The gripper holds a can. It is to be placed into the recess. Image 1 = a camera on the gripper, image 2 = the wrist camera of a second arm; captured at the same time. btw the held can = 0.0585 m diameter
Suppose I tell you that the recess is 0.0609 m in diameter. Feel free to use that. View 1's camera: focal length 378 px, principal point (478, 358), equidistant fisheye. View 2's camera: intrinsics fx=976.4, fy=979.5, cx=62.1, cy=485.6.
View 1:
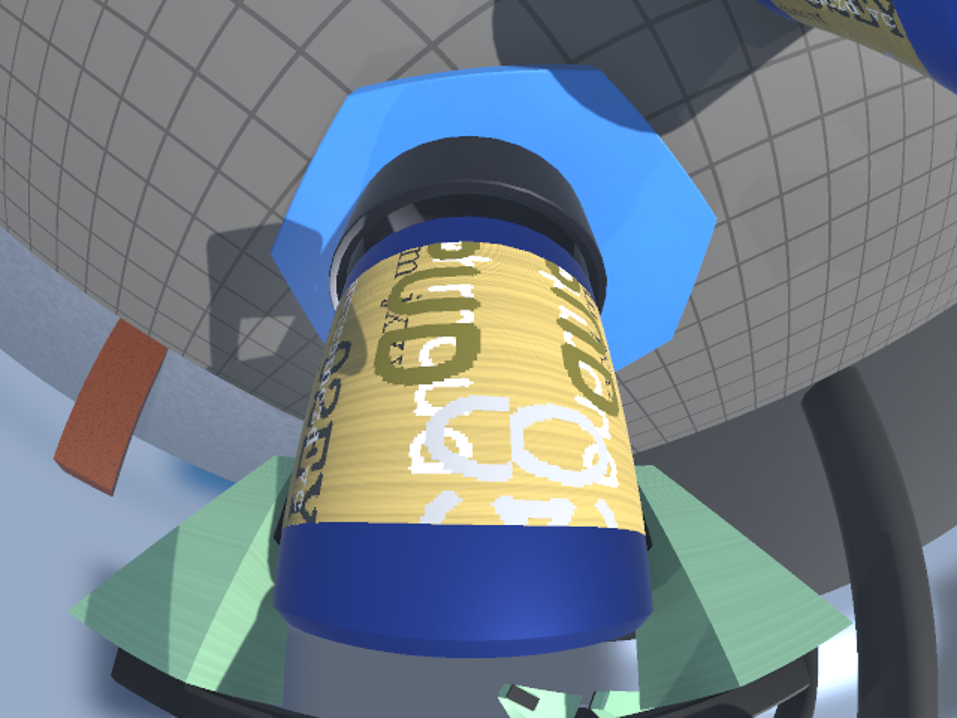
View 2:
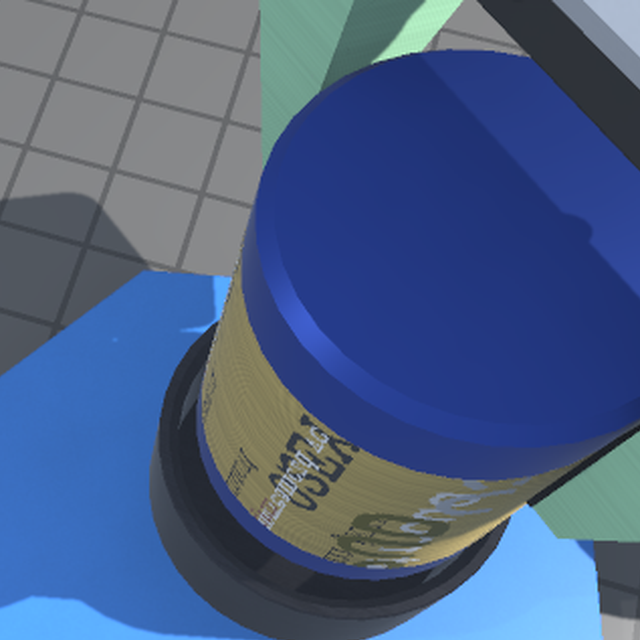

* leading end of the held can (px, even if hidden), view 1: (467, 319)
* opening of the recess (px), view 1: (467, 308)
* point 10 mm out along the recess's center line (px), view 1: (466, 340)
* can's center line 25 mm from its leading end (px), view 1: (465, 414)
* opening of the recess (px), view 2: (338, 442)
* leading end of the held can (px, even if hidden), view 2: (351, 430)
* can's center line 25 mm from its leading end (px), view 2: (392, 370)
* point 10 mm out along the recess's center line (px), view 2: (352, 421)
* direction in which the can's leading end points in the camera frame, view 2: [0.01, 0.34, 0.94]
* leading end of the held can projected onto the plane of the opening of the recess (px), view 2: (344, 440)
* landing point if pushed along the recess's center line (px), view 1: (468, 304)

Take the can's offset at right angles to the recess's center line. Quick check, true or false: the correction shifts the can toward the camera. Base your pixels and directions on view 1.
False

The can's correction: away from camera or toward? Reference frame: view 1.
Away from the camera.
